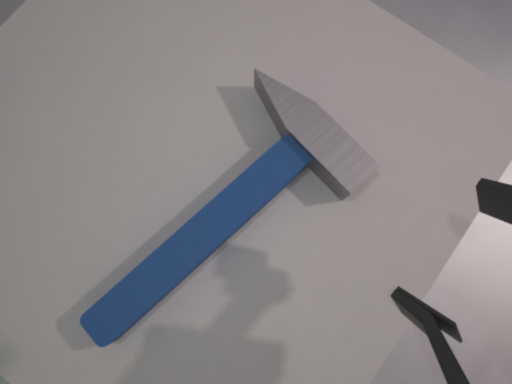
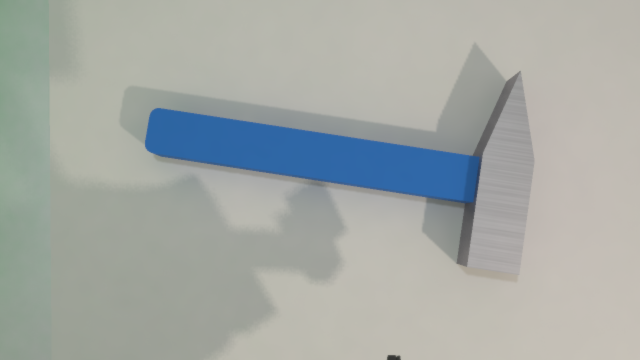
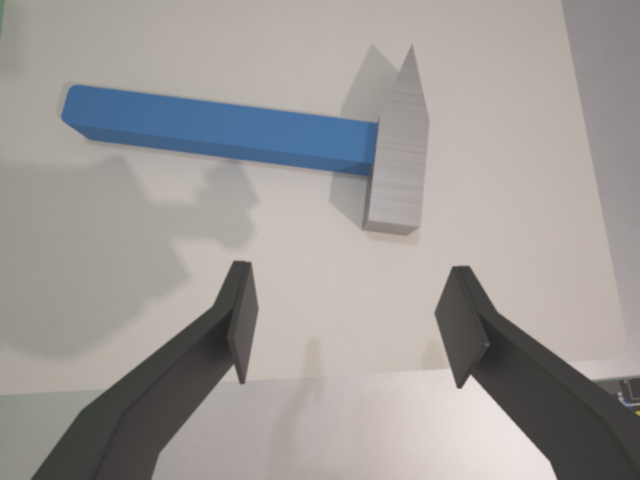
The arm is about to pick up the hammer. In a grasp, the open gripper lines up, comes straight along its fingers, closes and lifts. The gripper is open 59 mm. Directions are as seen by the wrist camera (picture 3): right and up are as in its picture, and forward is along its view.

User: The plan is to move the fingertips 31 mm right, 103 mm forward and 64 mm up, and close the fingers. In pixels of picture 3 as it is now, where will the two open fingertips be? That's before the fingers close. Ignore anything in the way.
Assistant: (337, 161) and (432, 163)

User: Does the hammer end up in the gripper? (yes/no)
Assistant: yes

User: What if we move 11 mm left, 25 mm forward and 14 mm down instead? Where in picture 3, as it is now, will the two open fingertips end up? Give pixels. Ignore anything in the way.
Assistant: (240, 312) and (391, 316)

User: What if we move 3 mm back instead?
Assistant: (253, 287) and (445, 292)
